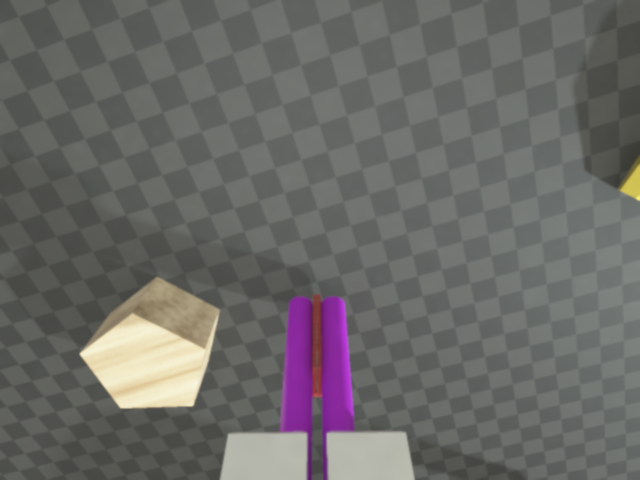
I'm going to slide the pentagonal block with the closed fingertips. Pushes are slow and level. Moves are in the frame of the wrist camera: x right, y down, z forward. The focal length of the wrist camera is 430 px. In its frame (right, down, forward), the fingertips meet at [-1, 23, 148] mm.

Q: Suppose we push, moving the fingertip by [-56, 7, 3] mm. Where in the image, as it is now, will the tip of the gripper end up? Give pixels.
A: [157, 326]

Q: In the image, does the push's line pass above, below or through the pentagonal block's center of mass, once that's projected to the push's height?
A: Above it

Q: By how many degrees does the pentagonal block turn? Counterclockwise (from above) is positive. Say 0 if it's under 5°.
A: 25
